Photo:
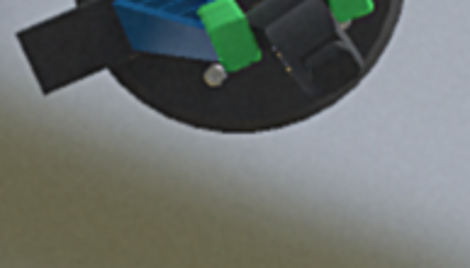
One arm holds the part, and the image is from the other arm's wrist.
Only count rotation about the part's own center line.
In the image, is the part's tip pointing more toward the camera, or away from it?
toward

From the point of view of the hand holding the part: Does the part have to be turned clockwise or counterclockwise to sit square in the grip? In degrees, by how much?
11° counterclockwise

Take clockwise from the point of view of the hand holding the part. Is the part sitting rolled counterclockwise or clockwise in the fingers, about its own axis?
clockwise

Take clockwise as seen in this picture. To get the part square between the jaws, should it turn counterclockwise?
no
